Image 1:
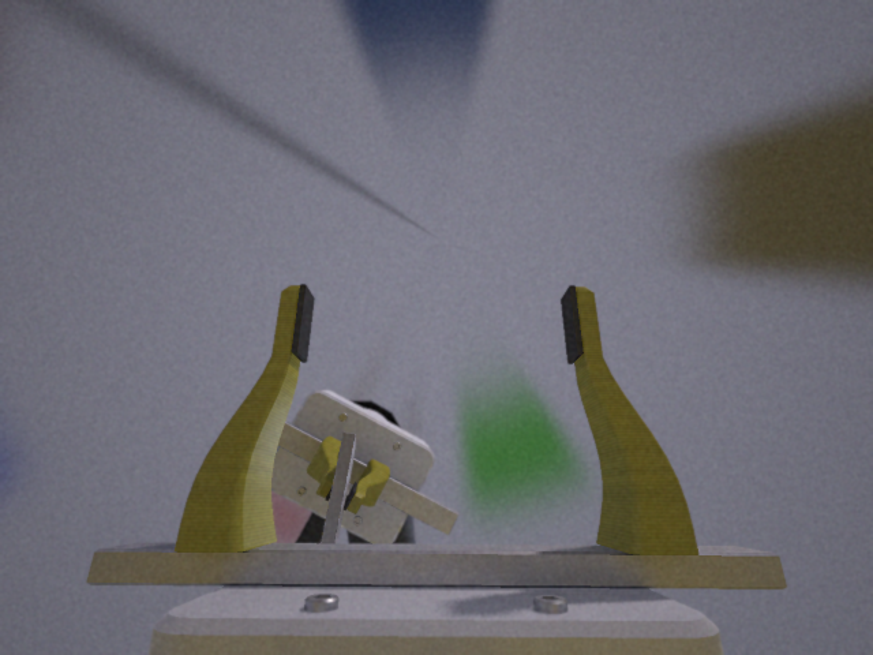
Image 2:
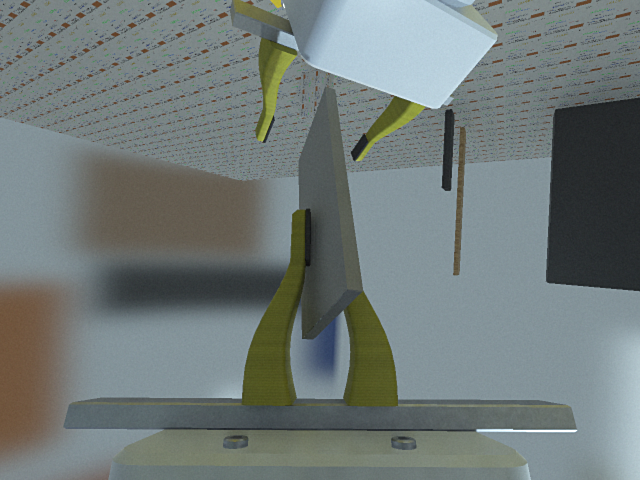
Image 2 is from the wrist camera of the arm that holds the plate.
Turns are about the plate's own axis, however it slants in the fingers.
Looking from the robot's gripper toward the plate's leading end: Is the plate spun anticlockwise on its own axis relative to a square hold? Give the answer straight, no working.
No

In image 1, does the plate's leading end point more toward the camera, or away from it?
Toward
